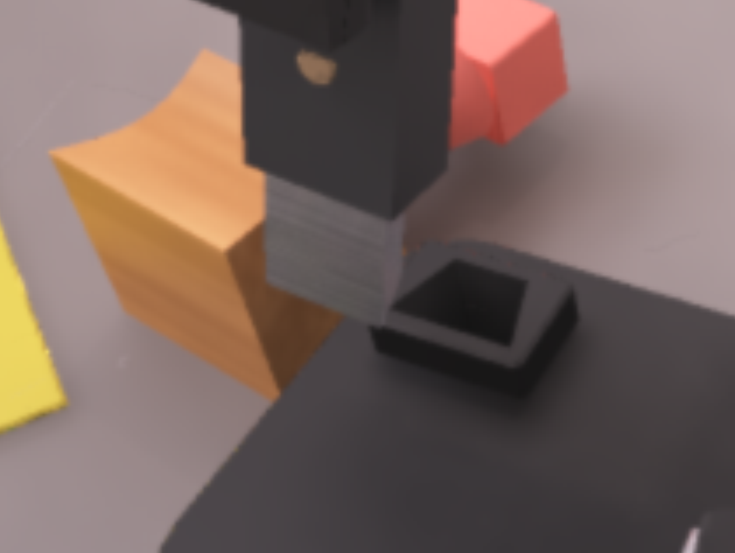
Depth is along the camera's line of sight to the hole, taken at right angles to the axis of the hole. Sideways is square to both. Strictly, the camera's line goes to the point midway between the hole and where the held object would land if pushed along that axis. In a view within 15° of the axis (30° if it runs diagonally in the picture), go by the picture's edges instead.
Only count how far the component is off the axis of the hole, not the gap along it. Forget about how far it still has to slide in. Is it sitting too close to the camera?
Yes

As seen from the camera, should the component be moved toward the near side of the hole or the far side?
far

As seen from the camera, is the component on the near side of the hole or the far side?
near

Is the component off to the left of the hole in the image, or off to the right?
It's off to the left.

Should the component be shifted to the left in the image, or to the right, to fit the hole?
It should be shifted to the right.

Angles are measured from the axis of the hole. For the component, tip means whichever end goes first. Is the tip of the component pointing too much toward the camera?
Yes

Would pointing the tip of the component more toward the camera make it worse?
Yes

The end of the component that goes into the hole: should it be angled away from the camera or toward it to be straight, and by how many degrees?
Away from the camera, 4°

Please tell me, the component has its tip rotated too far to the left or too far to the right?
Too far to the left.
